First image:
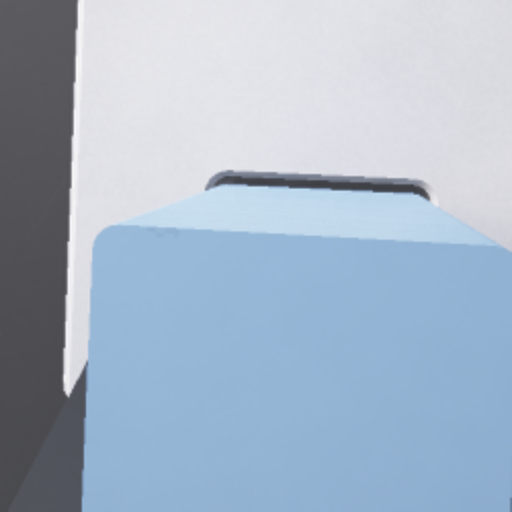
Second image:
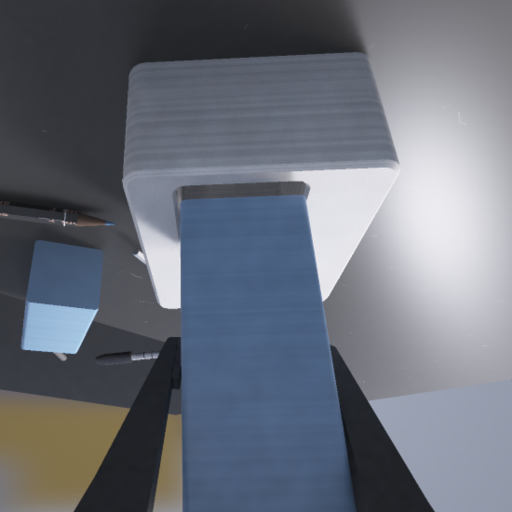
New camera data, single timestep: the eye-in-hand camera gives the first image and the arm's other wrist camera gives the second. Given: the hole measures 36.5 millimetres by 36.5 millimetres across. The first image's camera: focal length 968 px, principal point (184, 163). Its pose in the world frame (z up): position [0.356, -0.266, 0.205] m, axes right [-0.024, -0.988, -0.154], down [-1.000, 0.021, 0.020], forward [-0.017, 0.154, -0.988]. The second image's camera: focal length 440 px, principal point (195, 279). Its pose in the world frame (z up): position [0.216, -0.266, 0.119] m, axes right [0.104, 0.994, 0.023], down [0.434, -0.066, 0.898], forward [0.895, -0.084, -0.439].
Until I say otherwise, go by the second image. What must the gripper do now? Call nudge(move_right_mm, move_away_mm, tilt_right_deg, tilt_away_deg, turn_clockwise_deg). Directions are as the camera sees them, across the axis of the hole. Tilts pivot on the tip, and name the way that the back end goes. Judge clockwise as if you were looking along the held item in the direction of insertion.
nudge(-0.2, 0.4, 0, 0, 0)

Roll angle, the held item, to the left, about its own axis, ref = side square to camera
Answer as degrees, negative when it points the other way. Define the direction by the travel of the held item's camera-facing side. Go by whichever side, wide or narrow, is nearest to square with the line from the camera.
-5
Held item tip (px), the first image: (313, 295)
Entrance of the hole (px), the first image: (315, 290)
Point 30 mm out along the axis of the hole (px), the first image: (310, 323)
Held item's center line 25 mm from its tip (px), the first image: (309, 323)
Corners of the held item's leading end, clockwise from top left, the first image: (212, 184), (427, 194), (417, 410), (203, 392)
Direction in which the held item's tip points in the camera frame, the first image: [0.15, -0.02, 0.99]
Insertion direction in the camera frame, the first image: [0.15, -0.02, 0.99]
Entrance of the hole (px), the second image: (238, 222)
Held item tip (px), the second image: (239, 231)
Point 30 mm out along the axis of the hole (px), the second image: (245, 312)
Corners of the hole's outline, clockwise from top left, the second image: (175, 188), (308, 182), (288, 249), (183, 253)
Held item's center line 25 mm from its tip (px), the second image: (245, 306)
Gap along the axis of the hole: 0.0035 m
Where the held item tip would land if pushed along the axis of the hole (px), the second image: (239, 221)
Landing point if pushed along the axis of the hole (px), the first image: (313, 292)
